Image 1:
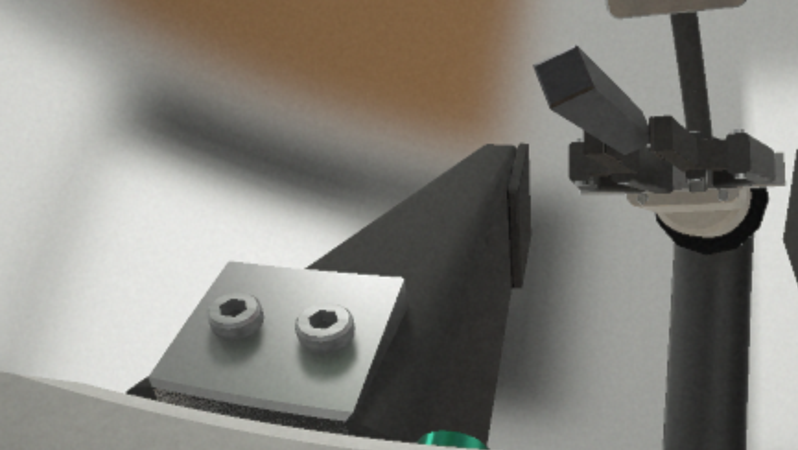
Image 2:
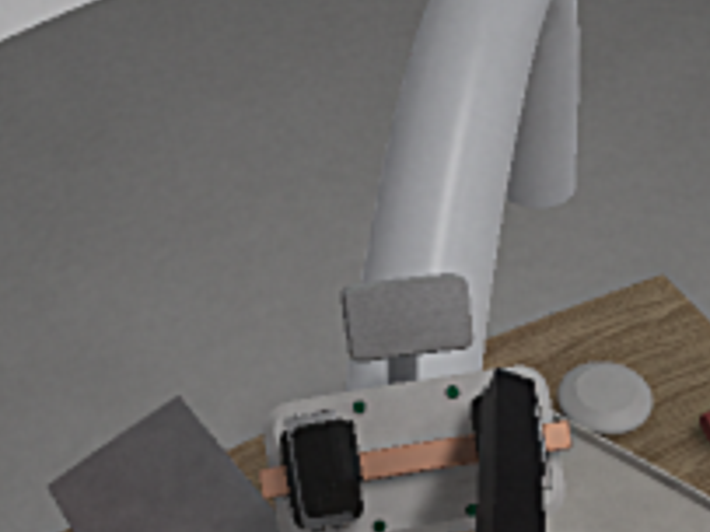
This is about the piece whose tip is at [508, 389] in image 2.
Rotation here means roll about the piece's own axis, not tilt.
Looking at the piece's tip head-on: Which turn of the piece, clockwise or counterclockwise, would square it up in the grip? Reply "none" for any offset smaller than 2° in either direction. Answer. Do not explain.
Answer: clockwise
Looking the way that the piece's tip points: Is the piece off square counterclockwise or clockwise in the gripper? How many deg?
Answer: 21.6° clockwise
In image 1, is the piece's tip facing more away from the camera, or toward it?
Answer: toward
